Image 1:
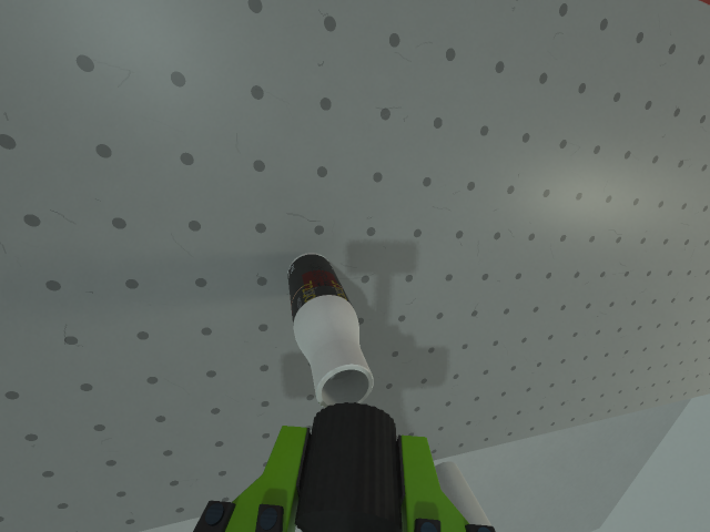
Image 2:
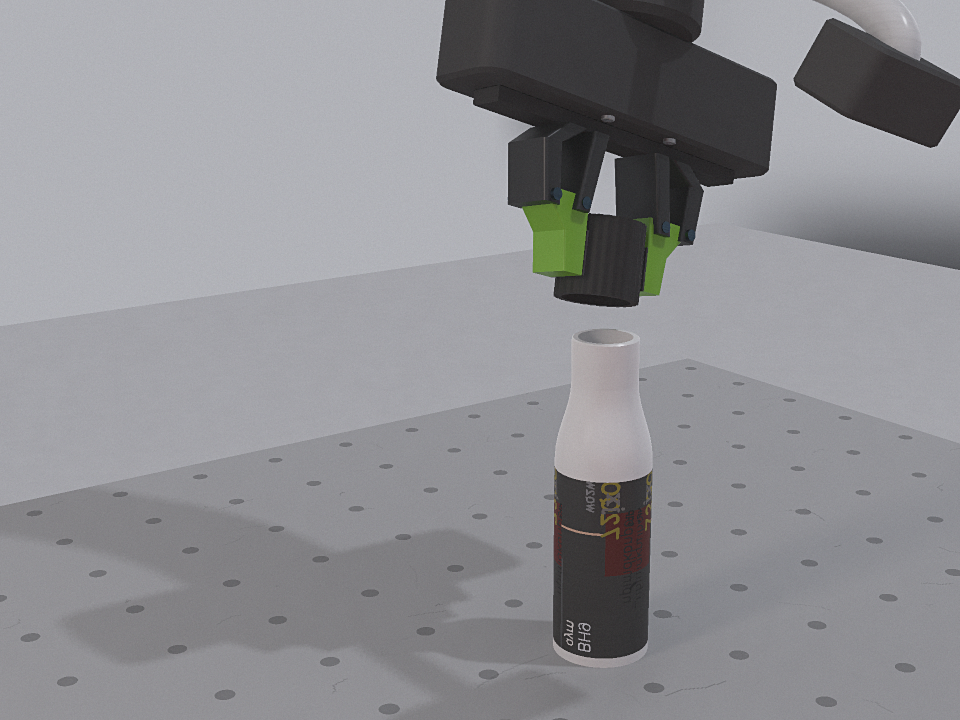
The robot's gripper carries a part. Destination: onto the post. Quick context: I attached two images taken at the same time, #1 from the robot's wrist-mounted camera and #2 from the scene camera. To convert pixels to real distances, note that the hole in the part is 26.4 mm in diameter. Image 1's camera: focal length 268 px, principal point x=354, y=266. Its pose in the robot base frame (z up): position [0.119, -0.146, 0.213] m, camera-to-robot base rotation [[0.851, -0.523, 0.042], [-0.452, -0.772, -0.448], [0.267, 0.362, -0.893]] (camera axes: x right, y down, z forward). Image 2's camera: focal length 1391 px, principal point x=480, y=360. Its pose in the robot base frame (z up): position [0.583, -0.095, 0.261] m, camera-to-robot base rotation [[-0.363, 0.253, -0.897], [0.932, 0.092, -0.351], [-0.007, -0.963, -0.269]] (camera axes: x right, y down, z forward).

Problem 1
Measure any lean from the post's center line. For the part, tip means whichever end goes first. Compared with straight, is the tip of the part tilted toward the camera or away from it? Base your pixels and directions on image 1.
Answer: The tip is tilted 7° toward the camera.
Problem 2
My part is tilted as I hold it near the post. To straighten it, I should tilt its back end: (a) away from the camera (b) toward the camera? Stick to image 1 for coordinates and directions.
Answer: b
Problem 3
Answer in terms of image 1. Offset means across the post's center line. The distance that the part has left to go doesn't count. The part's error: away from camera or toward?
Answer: Away from the camera.
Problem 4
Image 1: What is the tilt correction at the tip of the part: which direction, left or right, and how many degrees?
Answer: Left, 21°
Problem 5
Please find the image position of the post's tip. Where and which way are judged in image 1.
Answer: x=345, y=389
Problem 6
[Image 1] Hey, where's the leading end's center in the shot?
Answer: x=354, y=425
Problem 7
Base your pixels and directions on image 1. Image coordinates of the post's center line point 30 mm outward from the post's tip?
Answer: x=367, y=459
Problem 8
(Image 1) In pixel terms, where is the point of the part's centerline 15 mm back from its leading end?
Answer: x=351, y=470
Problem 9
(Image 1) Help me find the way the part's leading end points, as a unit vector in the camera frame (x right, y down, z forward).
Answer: [0.06, -0.54, 0.84]
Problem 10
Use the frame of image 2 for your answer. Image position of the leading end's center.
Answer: x=595, y=300
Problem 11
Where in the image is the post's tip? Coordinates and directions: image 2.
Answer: x=605, y=336
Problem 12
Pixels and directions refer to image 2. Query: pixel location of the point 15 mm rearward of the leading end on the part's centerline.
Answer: x=600, y=261
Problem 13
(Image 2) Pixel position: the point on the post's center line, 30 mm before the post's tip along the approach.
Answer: x=607, y=258
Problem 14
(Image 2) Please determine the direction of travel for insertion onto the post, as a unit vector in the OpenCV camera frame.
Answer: [0.01, 0.96, 0.27]
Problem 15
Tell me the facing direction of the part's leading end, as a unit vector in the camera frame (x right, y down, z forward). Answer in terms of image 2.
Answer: [-0.11, 0.99, -0.09]
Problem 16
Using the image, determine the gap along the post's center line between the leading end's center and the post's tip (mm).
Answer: 13.2
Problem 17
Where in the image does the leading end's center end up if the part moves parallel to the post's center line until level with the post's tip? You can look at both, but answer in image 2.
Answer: x=595, y=334
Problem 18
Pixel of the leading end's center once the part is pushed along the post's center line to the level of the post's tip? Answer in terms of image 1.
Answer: x=346, y=398
